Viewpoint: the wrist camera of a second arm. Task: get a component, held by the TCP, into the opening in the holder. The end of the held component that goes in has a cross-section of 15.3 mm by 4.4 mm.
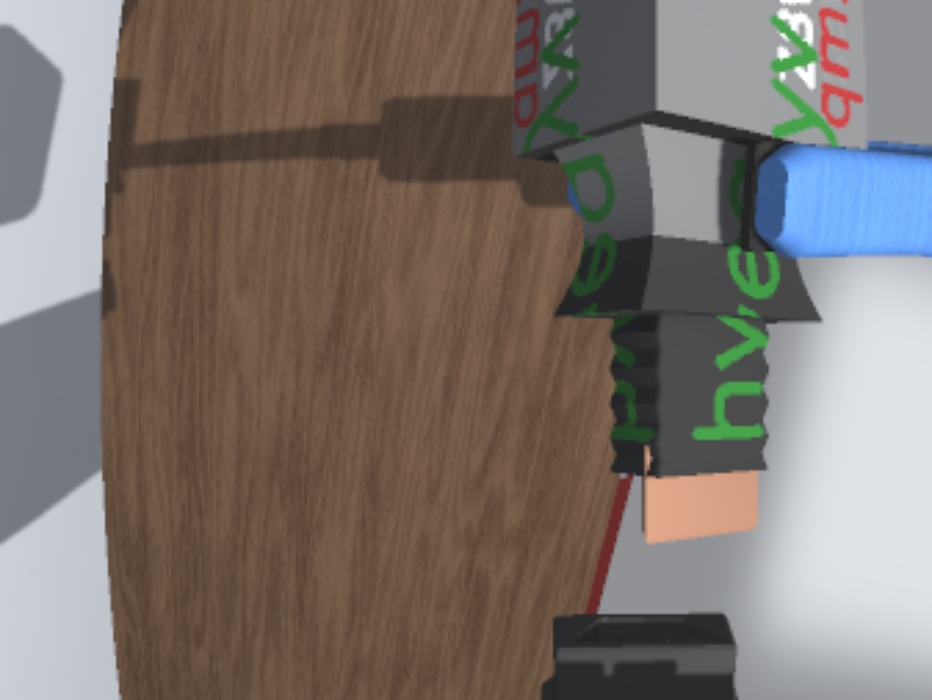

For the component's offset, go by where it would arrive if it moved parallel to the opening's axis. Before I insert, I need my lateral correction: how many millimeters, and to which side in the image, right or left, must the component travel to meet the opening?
4.3 mm, left
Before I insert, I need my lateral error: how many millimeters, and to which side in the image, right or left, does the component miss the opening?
4.3 mm, right
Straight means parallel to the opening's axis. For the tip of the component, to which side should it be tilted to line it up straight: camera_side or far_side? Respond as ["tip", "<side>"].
["tip", "far_side"]
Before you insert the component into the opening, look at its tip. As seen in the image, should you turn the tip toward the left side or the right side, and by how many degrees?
The left side, 2 degrees
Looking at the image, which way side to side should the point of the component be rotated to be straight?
Left
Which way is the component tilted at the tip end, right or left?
Right
